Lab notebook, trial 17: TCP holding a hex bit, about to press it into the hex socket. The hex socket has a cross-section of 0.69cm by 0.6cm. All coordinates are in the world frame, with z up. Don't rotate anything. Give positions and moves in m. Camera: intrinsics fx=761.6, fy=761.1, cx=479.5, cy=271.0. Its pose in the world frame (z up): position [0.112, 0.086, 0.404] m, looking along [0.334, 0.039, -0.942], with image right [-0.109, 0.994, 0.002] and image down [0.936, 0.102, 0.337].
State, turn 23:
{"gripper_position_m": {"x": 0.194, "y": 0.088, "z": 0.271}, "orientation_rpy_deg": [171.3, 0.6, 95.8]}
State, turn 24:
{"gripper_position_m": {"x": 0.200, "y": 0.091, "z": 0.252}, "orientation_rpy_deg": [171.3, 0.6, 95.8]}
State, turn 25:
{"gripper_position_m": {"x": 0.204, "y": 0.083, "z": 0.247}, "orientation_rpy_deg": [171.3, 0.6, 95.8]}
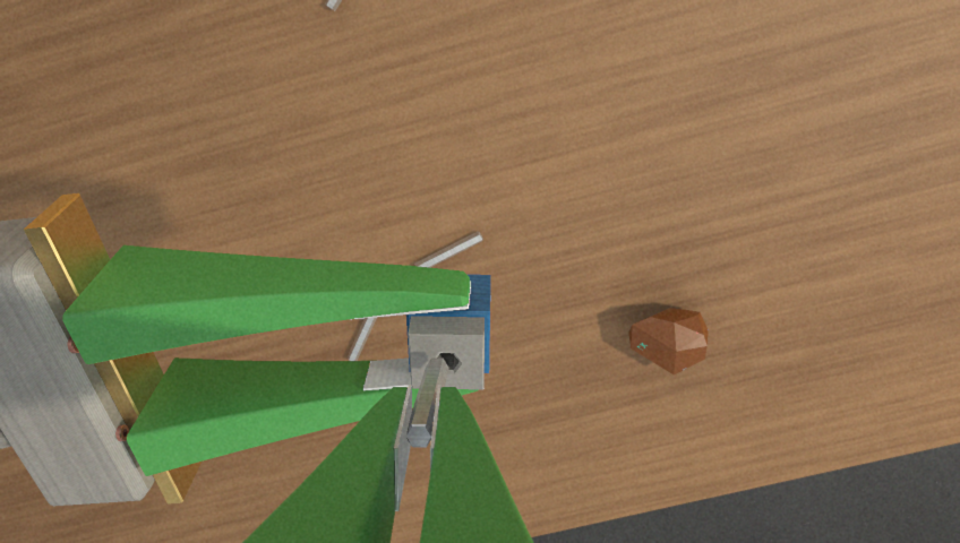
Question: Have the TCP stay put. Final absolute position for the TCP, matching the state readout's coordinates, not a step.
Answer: {"x": 0.204, "y": 0.083, "z": 0.247}

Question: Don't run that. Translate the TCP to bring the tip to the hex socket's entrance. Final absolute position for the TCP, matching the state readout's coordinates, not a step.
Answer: {"x": 0.205, "y": 0.085, "z": 0.241}

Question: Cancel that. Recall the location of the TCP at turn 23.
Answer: {"x": 0.194, "y": 0.088, "z": 0.271}
